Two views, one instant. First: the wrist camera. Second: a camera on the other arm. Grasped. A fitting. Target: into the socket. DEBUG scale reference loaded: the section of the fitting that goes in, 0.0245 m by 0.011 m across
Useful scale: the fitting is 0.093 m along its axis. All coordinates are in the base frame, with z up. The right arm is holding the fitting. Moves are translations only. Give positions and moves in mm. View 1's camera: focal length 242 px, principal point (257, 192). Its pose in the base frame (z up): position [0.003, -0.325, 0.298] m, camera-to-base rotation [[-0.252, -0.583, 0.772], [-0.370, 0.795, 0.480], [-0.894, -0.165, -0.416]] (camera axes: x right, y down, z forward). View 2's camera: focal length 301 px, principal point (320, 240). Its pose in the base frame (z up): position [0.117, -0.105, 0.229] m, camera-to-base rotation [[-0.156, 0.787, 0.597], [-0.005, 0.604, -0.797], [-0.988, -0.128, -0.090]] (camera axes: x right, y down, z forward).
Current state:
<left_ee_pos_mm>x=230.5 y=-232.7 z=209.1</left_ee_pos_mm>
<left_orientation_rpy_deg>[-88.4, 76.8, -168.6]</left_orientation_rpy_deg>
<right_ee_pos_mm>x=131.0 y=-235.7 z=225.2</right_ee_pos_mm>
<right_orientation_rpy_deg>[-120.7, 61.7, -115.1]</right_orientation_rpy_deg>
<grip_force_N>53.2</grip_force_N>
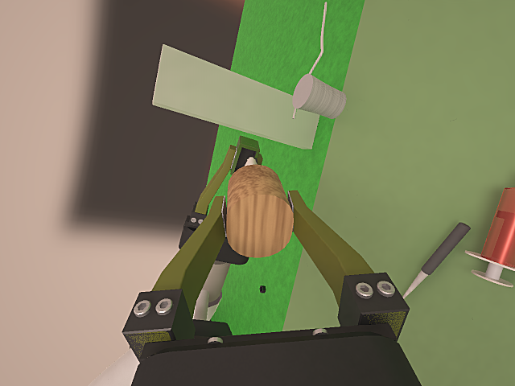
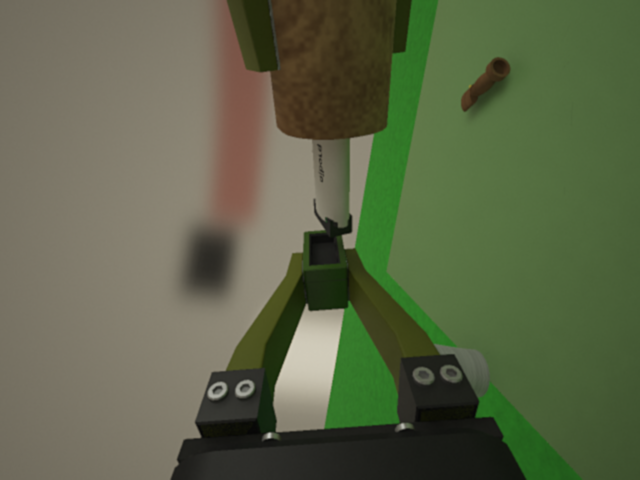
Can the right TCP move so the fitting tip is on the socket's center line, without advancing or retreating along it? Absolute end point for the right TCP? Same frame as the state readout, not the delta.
x=132.2 y=-235.5 z=230.3
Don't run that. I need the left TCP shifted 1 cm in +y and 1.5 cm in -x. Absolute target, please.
x=215.5 y=-222.7 z=209.1
